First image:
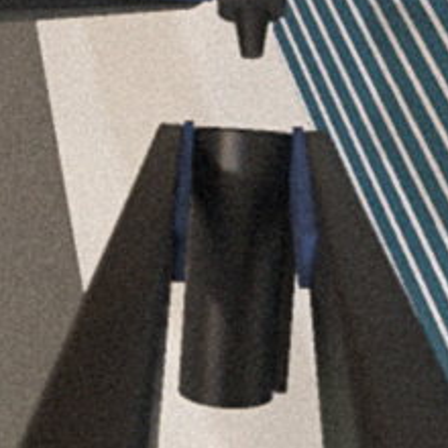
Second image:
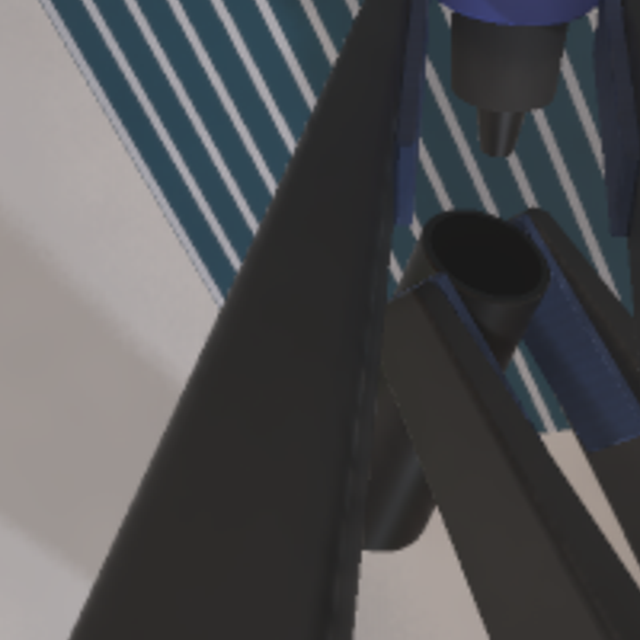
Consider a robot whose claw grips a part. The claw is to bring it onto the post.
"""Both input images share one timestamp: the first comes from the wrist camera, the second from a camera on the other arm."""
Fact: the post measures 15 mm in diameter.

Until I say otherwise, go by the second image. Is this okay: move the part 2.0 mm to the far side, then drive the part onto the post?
No. Swing the part's rear end 16° right and 5° to the near side, pivoting on its leading end. Then make that move, and guide it straight on.
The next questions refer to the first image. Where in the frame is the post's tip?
(251, 55)
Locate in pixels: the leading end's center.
(243, 129)
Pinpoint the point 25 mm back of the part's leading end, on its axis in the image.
(234, 260)
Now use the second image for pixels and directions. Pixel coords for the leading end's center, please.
(486, 254)
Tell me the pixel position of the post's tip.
(497, 148)
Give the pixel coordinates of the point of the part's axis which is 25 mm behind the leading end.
(425, 383)
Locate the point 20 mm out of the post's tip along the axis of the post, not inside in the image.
(484, 277)
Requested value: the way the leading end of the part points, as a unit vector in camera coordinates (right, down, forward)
[0.34, -0.81, -0.47]
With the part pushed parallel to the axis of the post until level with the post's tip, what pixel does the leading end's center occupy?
(496, 156)
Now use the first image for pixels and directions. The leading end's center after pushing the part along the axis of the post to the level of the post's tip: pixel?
(243, 53)
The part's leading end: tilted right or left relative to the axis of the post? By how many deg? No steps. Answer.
4° right
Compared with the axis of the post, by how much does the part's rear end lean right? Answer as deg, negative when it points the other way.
-4
